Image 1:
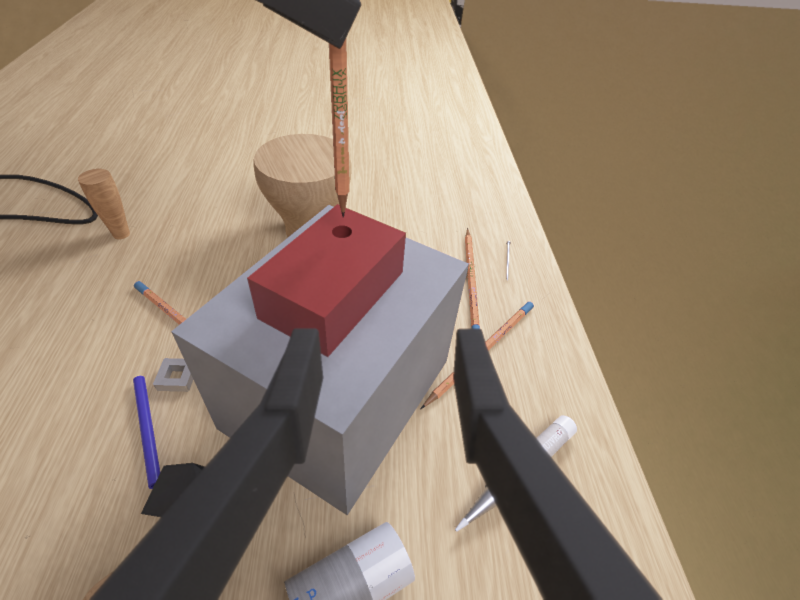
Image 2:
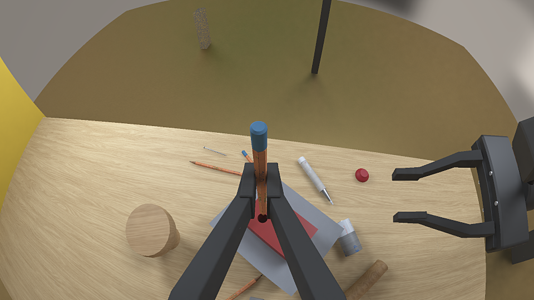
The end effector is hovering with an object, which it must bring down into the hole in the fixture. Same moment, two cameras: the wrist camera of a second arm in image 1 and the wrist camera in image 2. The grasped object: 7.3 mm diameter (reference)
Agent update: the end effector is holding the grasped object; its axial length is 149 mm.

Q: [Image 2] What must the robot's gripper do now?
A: It's lined up and straight, so push it straight in.
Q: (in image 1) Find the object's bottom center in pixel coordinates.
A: (343, 217)
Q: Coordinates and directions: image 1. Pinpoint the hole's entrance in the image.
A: (342, 231)
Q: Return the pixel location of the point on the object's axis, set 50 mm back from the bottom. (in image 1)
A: (340, 128)
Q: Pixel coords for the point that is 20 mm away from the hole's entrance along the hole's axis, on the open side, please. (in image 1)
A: (340, 201)
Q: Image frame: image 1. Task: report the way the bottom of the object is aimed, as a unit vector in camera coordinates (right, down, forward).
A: [-0.06, 0.68, 0.73]
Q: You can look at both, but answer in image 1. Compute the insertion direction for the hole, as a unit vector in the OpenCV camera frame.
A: [-0.06, 0.68, 0.73]
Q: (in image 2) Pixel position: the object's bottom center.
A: (263, 215)
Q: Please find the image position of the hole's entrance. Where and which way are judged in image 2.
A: (262, 218)
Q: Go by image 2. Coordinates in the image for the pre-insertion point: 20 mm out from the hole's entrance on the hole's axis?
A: (262, 213)
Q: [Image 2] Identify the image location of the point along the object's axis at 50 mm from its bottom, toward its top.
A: (262, 201)
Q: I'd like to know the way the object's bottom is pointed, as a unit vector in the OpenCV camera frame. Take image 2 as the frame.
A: [0.00, 0.53, 0.85]
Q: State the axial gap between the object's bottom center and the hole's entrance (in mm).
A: 11 mm
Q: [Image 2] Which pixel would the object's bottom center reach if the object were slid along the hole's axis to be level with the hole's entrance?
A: (263, 217)
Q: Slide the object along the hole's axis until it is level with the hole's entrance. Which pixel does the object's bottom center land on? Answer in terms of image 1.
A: (343, 233)
